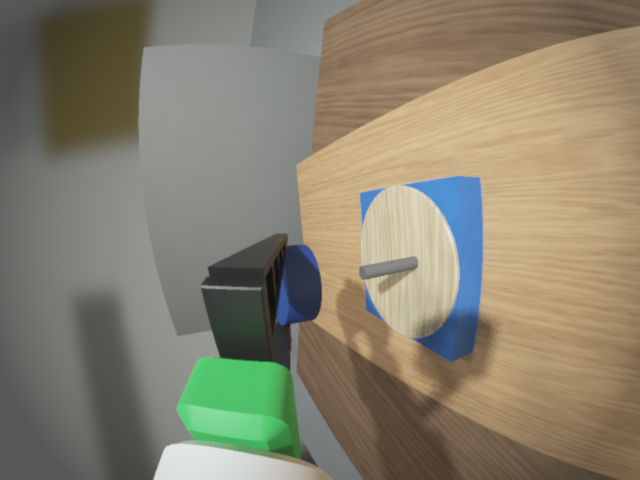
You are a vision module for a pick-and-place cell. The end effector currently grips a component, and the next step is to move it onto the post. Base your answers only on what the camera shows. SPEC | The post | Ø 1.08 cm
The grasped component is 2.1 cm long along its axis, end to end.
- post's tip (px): [362, 273]
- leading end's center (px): [306, 282]
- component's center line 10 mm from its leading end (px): [292, 284]
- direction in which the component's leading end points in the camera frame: [0.91, -0.04, 0.41]
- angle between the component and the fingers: 68°
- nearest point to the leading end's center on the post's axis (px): [307, 282]
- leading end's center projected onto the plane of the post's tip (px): [360, 272]
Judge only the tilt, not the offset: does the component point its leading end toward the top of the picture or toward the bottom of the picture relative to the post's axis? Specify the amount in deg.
down, 3°
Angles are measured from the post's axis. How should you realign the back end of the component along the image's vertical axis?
Tilt it down
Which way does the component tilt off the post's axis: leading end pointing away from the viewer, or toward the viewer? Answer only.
away
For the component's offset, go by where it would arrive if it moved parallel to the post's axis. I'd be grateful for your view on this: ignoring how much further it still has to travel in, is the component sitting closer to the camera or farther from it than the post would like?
farther
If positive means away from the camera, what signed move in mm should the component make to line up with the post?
-2.8 mm
